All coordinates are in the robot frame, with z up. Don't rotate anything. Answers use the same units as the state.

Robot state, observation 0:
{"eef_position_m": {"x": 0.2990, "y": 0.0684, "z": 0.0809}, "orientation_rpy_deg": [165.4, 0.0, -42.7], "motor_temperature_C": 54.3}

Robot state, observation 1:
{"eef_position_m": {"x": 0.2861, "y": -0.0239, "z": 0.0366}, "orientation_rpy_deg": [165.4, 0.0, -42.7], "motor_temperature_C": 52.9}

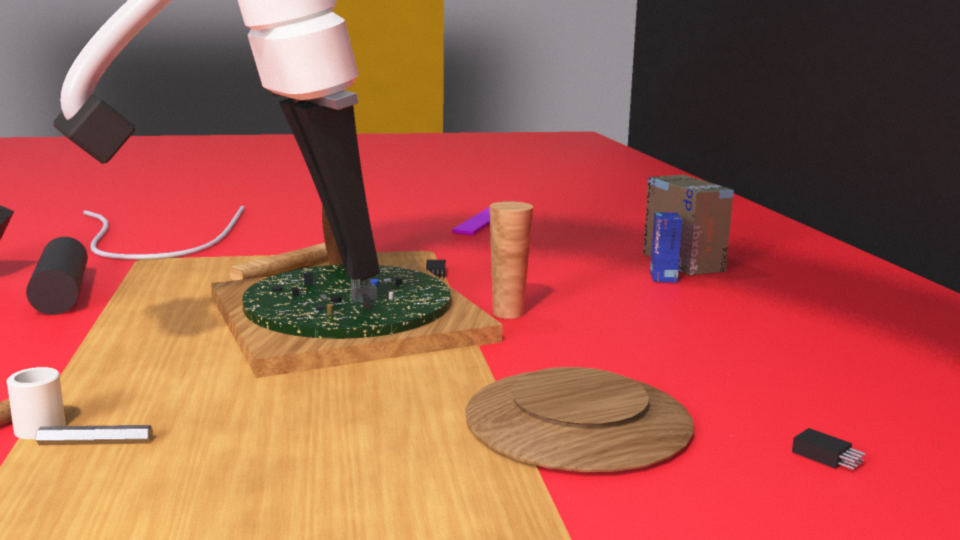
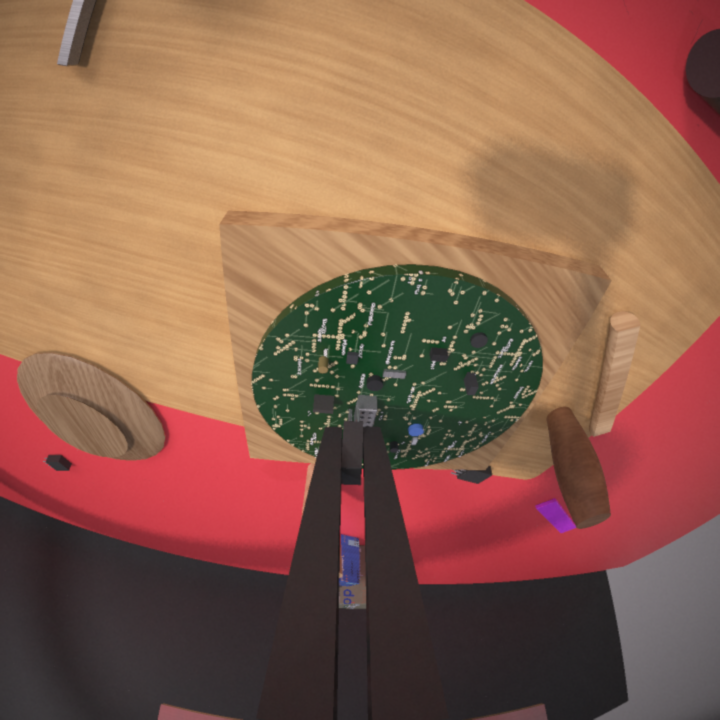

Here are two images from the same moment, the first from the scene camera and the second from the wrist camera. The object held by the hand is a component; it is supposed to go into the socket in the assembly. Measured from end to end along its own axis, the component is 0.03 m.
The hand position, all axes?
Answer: {"x": 0.2861, "y": -0.0239, "z": 0.0366}
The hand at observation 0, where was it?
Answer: {"x": 0.2990, "y": 0.0684, "z": 0.0809}
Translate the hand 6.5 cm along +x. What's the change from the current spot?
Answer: {"x": 0.0650, "y": 0.0000, "z": 0.0000}
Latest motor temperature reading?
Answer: 52.9 C
